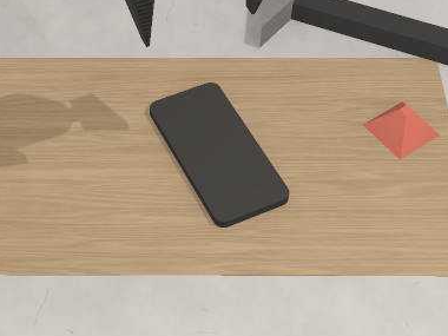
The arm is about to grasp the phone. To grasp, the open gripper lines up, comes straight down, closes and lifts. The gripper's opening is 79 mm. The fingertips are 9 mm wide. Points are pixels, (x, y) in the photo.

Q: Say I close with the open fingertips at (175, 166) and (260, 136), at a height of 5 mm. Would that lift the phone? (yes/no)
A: yes
